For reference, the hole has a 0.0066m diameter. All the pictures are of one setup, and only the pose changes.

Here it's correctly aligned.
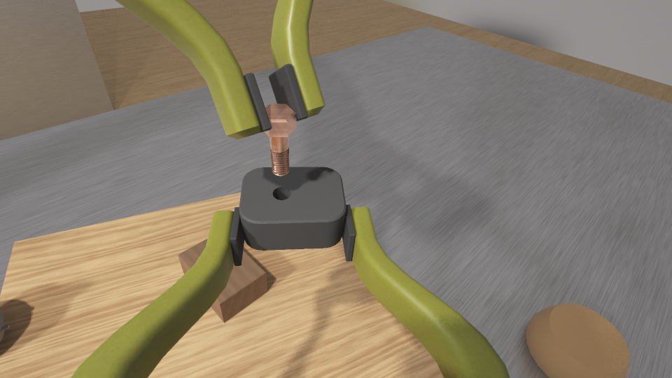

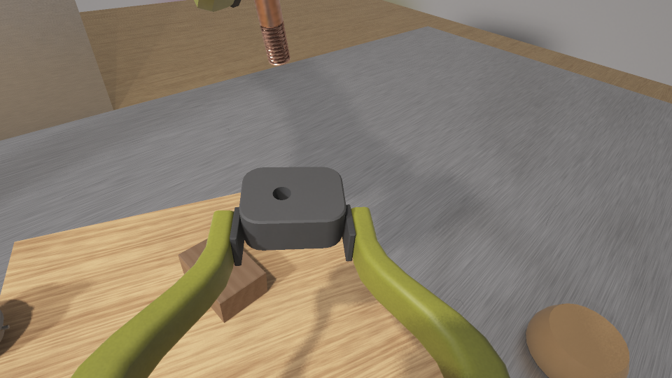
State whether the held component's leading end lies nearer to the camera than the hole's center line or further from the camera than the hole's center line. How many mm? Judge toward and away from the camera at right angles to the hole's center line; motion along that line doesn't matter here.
further, 1 mm
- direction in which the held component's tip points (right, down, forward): [0.07, 0.62, 0.78]

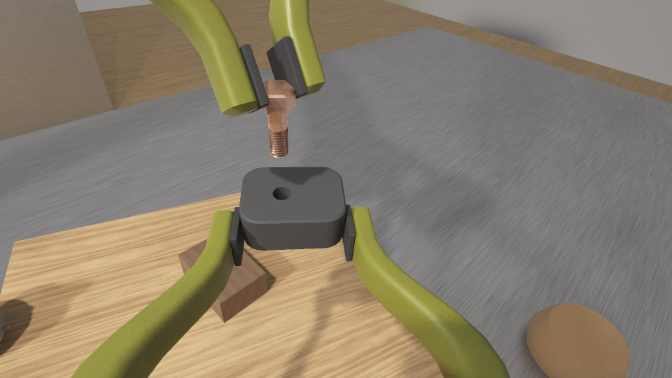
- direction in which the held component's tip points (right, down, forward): [-0.07, 0.70, 0.71]
